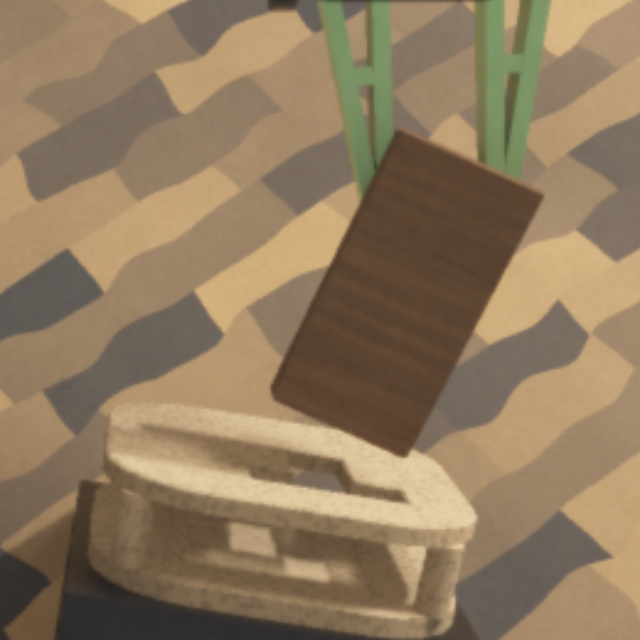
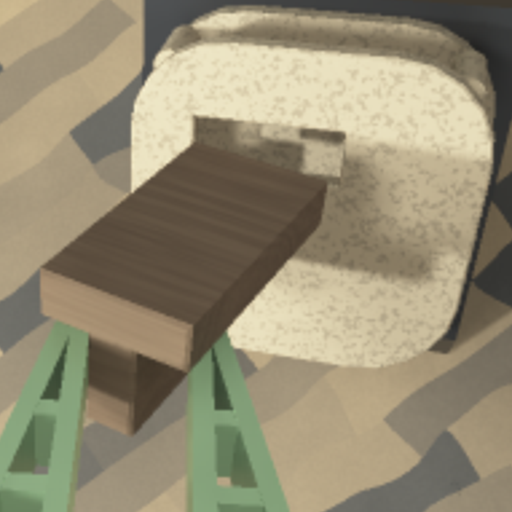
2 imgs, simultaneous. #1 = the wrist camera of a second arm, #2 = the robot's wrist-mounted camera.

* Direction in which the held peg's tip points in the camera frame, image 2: [0.54, -0.53, 0.66]
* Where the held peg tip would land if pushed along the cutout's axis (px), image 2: (262, 195)
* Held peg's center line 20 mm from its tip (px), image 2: (190, 285)
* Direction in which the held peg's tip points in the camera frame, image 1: [-0.40, 0.87, 0.28]
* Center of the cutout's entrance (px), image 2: (262, 192)
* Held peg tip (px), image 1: (332, 414)
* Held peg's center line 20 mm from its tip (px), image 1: (393, 292)
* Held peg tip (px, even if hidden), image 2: (252, 222)
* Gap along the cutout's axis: 9 mm
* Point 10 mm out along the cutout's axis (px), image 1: (334, 406)
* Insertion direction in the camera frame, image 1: [-0.15, 0.95, 0.27]
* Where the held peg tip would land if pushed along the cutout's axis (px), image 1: (320, 469)

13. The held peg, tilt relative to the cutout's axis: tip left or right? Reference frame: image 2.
Right

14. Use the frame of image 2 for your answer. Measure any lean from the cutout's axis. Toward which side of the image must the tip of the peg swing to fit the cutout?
Left
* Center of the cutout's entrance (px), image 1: (321, 470)
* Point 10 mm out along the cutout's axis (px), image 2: (250, 224)

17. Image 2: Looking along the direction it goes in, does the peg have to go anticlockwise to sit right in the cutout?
Yes

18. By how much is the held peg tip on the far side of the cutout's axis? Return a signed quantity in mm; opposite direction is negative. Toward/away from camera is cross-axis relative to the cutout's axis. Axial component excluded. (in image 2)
0

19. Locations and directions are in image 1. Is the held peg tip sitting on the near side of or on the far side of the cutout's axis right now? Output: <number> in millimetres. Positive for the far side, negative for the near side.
0

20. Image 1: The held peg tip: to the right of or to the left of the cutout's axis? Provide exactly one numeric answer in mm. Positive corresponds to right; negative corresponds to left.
0
